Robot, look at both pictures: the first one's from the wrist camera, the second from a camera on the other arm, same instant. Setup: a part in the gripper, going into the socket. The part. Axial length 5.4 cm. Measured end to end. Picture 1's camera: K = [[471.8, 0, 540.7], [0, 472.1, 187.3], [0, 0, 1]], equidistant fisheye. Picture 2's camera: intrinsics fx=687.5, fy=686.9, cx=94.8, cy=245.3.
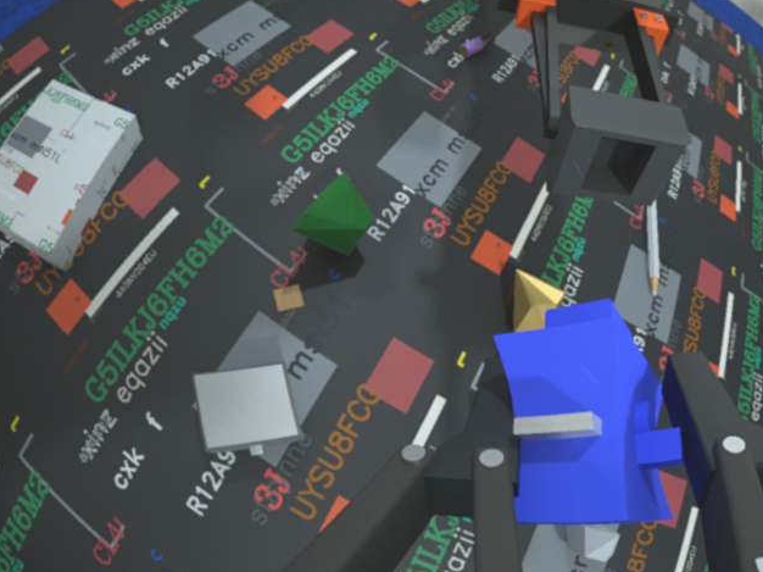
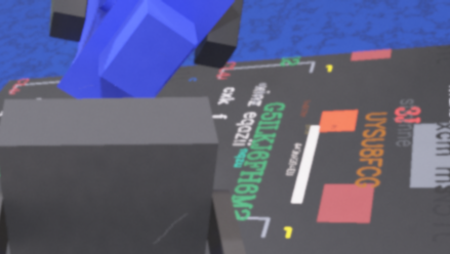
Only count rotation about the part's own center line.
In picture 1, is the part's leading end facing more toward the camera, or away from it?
away
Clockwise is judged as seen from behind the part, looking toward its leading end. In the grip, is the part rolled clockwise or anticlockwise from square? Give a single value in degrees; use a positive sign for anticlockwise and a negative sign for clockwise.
23
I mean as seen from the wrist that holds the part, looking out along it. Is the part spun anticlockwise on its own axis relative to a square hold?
yes
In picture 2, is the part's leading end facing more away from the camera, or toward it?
toward
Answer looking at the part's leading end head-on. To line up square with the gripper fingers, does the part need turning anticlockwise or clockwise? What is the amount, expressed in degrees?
23 degrees anticlockwise
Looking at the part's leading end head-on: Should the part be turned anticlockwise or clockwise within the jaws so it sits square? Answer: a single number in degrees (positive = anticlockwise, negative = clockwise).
23
